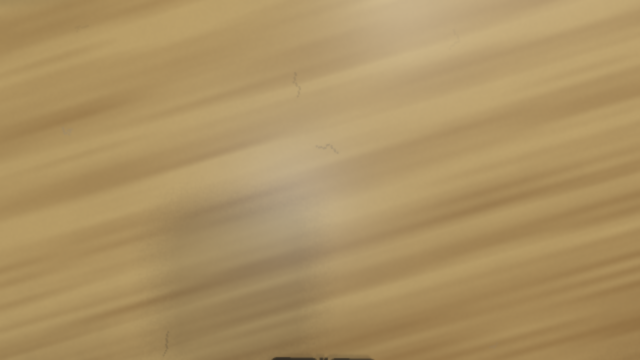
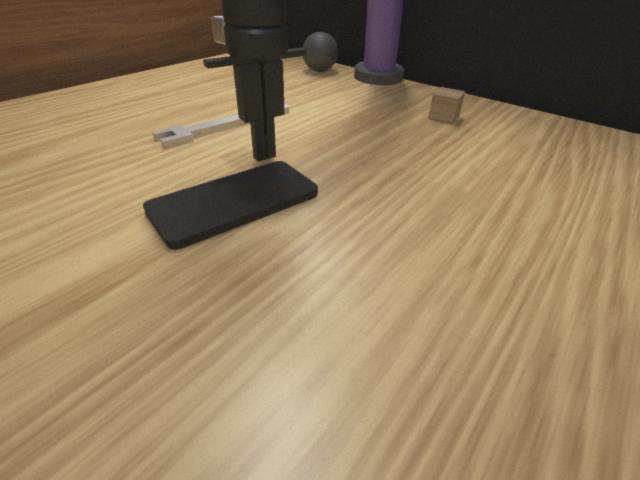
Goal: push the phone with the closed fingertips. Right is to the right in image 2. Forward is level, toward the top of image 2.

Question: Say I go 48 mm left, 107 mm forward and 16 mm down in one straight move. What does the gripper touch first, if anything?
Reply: The table
